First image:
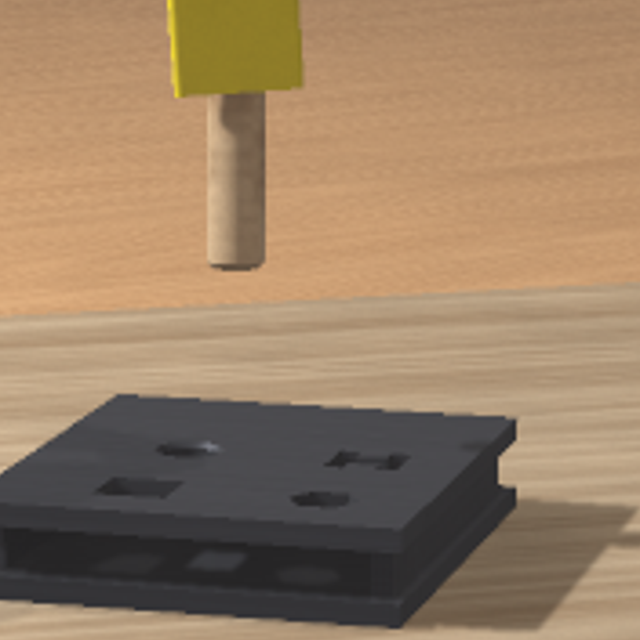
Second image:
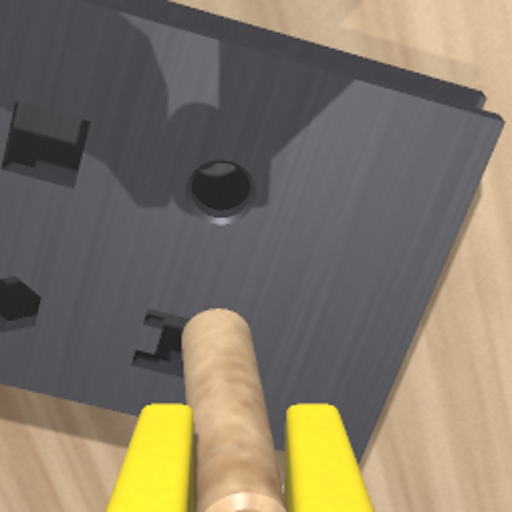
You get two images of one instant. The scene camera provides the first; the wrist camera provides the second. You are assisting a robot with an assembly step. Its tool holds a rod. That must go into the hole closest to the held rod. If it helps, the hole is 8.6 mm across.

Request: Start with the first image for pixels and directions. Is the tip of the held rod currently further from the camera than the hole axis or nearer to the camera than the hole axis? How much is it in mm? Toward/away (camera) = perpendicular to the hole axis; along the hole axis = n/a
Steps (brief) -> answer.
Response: The first image: tip at (236, 268), hole at (189, 449)
The second image: tip at (215, 334), hole at (221, 192)
Let g be the gap along the axis, d the offset away from the first image's camera, and s the offset to the right in the first image
s ≈ 6.7 mm
In the first image it looks 25.8 mm out along the axis: 0.98 g + 0.22 d = 25.8
In the second image it looks 0.1 mm across the axis (right is positive): 1.0 d + 0.04 s = 0.1
Solving: g = 26.4 mm, d = -0.2 mm
=> Nearer, 0.2 mm

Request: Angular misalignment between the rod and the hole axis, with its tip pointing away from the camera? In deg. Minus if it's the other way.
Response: -6

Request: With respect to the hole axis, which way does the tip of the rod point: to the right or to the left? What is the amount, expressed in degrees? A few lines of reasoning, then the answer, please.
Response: Tip at (236, 268)
20 mm back along its center line: (236, 127)
If it were straight, that would be at (236, 129)
The difference has a component of 0.2 px to the left
At about 7.07 px/mm, that's 0.2 / 7.07 = 0.0 mm
Its rear end leans asin(0.0 / 20) = 0° that way
=> 0 deg
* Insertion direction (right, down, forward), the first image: [0.00, 0.95, 0.30]
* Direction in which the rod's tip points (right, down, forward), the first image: [0.00, 0.98, 0.20]
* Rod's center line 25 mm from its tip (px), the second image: (236, 477)
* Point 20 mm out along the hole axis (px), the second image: (218, 259)
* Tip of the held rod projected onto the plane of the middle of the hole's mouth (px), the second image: (220, 235)
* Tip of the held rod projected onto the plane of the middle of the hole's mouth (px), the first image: (235, 449)
